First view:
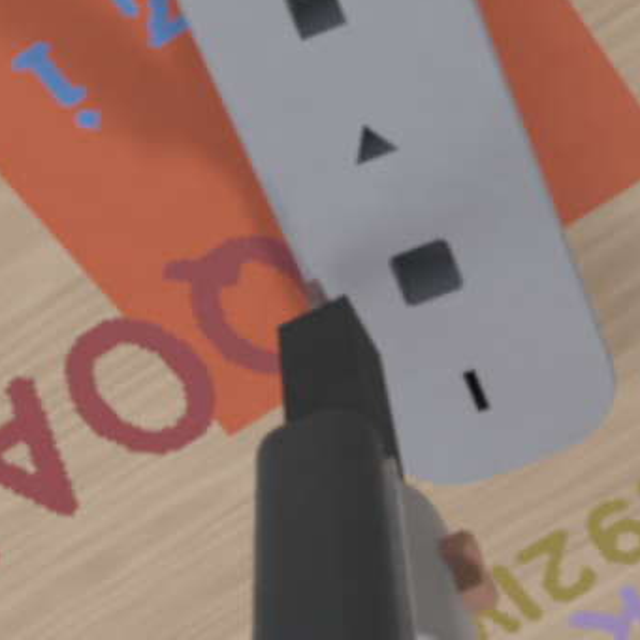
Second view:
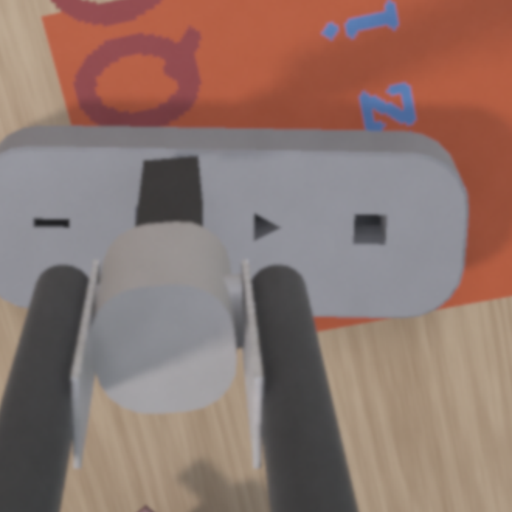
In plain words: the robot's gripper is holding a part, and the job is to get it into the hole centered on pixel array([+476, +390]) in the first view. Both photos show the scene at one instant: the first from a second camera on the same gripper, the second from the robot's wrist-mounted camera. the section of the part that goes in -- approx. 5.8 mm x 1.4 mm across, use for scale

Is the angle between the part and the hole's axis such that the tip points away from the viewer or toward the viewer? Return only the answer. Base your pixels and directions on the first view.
Away
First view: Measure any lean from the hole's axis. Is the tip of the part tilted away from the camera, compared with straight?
Yes
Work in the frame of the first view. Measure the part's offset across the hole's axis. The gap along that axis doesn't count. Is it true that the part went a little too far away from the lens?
No
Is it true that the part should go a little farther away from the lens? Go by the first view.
Yes
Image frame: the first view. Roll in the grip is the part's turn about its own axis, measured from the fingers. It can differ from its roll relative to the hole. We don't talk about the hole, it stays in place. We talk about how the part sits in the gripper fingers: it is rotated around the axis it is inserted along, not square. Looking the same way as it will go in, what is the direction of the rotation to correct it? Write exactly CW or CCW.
CW
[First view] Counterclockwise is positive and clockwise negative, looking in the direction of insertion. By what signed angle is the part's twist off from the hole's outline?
+5.4°
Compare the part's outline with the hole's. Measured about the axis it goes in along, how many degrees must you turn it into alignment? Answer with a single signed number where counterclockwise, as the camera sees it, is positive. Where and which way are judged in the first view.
-5.4 degrees
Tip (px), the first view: [323, 299]
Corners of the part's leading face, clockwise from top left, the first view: [305, 281], [316, 276], [340, 317], [329, 322]
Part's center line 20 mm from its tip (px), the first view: [337, 402]
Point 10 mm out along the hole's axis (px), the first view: [492, 445]
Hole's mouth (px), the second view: [51, 222]
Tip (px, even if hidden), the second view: [174, 164]
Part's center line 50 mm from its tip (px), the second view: [166, 305]
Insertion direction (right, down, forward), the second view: [0.06, -0.33, 0.94]
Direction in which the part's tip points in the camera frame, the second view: [0.01, -0.33, 0.94]
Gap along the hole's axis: 0.3 cm
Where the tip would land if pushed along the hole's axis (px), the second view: [175, 158]
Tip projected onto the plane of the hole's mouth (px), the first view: [321, 286]
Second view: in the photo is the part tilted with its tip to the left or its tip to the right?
left
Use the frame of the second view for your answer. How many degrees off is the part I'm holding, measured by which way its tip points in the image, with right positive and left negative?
-2.5°
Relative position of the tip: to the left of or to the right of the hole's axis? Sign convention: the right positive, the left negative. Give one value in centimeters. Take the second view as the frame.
+1.6
